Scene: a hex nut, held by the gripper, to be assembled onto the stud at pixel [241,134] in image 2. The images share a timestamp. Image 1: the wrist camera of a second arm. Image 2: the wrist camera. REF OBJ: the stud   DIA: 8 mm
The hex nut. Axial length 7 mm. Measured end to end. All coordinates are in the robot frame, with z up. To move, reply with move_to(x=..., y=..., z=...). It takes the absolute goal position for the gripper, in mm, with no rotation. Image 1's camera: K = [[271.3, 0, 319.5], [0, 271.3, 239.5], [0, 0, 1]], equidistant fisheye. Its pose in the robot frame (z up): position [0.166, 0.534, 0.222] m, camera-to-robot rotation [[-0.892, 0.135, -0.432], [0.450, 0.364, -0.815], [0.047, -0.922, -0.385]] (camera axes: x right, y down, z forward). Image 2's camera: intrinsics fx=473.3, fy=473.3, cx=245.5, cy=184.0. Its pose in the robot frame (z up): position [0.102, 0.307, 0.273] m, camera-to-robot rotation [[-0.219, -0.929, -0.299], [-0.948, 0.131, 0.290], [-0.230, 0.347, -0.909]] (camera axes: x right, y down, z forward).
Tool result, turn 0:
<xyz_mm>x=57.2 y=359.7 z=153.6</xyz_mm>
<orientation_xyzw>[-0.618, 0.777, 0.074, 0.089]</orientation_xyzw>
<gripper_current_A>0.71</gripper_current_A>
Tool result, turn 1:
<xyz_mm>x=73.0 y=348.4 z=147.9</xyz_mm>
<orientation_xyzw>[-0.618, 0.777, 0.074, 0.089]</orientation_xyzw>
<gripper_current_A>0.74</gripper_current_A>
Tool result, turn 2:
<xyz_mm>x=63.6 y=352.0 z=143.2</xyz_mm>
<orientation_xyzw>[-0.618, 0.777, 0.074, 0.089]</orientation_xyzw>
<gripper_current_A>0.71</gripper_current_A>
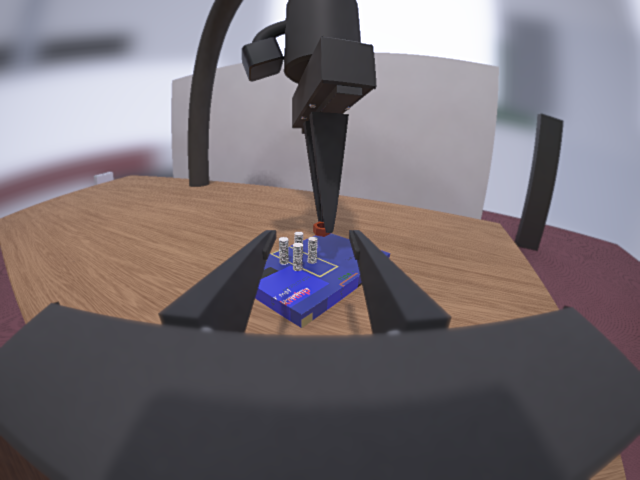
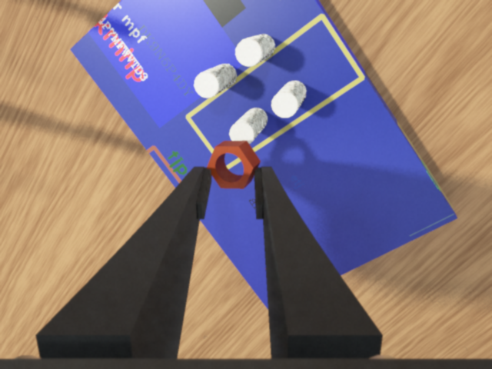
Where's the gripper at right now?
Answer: x=63.6 y=352.0 z=143.2
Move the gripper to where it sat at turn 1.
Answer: move_to(x=73.0, y=348.4, z=147.9)
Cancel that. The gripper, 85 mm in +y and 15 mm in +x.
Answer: move_to(x=78.6, y=437.0, z=143.2)
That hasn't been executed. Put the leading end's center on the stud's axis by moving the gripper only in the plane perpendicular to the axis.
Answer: move_to(x=70.4, y=350.5, z=143.2)
